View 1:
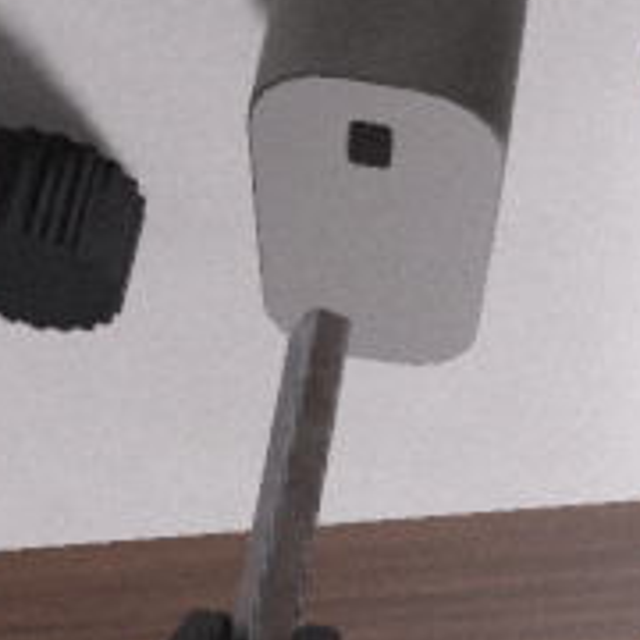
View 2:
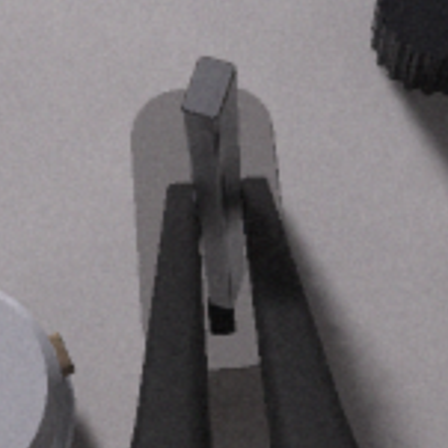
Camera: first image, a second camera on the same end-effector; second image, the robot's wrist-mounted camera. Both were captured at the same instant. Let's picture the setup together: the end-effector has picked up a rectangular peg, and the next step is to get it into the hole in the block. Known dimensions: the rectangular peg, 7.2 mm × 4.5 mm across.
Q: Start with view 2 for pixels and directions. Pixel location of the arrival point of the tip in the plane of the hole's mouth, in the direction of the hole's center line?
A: (230, 323)

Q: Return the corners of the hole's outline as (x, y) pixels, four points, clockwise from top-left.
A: (206, 295), (232, 293), (236, 334), (209, 335)

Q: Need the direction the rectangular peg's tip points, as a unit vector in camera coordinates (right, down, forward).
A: [0.13, 0.41, 0.90]

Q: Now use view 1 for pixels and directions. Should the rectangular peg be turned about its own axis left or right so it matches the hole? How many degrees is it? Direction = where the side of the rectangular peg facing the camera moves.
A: 23° left

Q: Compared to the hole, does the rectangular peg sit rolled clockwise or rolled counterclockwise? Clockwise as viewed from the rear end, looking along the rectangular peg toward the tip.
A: clockwise

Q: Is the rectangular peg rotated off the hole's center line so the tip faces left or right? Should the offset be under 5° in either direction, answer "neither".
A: neither

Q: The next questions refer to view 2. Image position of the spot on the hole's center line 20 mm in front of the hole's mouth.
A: (217, 284)

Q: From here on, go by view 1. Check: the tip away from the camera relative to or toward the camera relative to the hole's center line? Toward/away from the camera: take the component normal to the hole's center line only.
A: toward

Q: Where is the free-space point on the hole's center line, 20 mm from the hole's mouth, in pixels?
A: (341, 302)

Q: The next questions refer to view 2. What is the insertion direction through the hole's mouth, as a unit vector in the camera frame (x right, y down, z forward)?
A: [0.13, 0.41, 0.90]

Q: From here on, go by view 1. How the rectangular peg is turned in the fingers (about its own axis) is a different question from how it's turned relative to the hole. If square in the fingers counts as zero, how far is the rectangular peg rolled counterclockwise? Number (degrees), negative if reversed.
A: -23

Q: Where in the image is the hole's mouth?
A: (369, 145)

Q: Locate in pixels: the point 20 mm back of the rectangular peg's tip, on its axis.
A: (287, 506)

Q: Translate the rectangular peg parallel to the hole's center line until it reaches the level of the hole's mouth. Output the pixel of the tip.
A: (356, 133)

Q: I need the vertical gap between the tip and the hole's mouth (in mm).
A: 24.1

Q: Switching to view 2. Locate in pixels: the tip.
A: (226, 286)

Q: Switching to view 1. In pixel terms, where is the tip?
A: (321, 326)

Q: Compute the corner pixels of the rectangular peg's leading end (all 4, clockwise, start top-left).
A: (313, 303), (355, 318), (328, 347), (287, 333)

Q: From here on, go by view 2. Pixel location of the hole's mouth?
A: (221, 314)

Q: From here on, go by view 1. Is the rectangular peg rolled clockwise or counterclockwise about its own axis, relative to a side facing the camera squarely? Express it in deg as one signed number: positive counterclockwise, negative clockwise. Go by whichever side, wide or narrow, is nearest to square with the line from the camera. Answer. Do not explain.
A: -17
